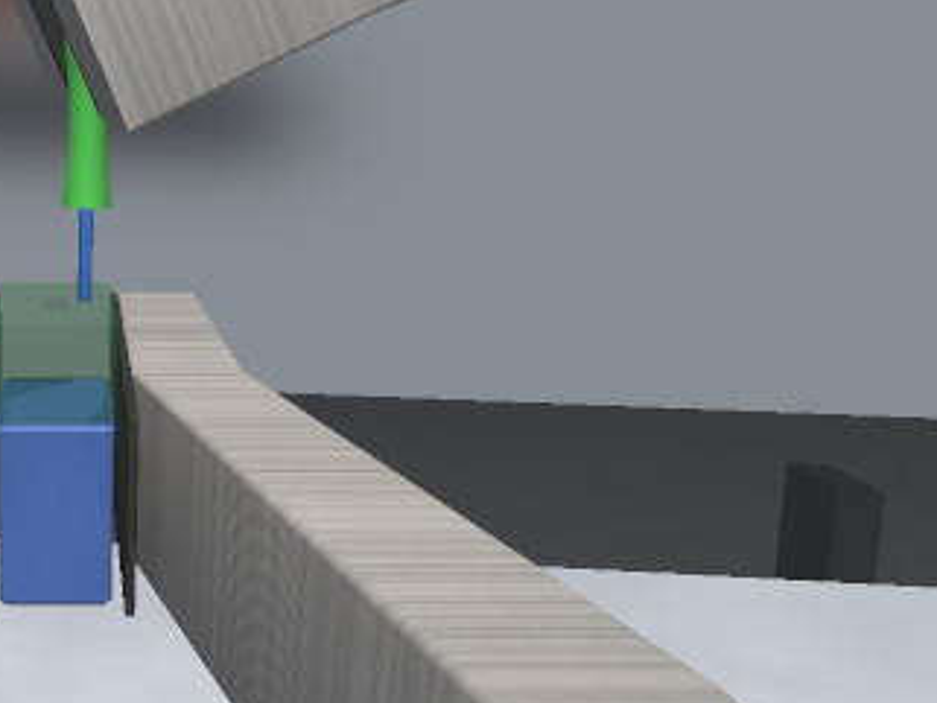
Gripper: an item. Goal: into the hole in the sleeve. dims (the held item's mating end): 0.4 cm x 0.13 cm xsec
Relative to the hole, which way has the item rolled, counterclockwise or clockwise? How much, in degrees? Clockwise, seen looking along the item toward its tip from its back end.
Hard to tell from this view: somewhere between 23° clockwise and 14° counterclockwise. I'd look again from closer, or from another side.
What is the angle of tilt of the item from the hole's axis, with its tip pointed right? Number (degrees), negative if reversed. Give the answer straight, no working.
-1
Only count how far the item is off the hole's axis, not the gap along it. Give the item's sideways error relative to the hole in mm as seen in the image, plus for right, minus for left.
+3 mm
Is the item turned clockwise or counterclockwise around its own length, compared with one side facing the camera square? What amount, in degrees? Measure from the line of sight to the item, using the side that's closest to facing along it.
Hard to tell from this view: probably between 18° clockwise and 19° counterclockwise. A closer look or another angle would help.
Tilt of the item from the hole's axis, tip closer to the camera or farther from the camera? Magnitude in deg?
8° closer
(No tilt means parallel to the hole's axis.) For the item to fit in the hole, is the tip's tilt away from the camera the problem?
No
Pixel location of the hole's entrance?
(55, 303)
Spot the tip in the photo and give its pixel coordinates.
(84, 299)
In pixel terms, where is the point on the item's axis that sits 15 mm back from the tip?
(87, 156)
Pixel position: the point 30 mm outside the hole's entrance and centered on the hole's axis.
(56, 11)
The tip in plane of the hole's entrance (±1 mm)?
yes
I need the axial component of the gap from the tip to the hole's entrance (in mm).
0
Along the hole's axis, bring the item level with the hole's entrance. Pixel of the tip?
(84, 303)
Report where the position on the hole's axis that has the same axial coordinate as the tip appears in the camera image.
(55, 300)
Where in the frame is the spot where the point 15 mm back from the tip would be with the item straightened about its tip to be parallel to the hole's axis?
(85, 158)
